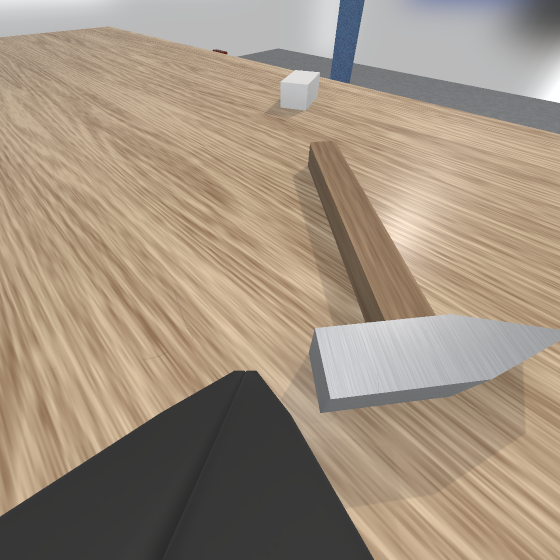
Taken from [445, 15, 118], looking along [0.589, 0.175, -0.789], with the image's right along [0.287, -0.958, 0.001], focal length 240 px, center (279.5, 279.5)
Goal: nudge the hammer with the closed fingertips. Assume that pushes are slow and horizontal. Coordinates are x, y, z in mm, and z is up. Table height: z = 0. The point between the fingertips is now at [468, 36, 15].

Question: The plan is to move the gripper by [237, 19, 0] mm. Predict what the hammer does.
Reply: It slides along with almost no turn.
